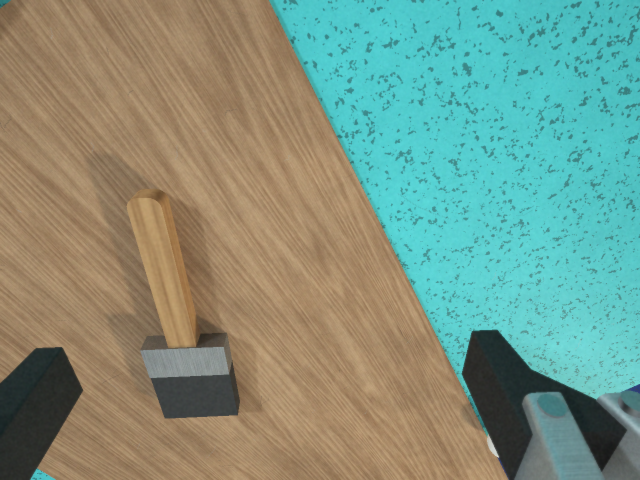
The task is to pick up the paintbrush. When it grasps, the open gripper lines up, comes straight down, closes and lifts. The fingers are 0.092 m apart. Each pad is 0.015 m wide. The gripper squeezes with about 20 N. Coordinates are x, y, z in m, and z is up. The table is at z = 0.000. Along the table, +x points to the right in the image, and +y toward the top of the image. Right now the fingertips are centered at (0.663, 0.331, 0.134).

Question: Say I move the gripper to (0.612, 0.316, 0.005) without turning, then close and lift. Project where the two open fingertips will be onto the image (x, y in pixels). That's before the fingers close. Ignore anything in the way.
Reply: (109, 200) and (282, 195)

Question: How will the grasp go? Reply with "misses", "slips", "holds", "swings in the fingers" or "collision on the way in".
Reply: holds
